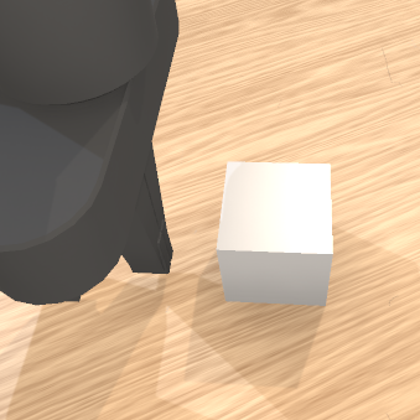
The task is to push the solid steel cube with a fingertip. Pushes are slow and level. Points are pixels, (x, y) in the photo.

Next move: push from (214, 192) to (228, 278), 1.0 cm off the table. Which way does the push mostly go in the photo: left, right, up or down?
down

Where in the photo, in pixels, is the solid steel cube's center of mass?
(276, 234)

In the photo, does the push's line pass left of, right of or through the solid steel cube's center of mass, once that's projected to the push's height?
Left of it

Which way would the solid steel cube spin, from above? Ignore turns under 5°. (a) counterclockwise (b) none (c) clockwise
a
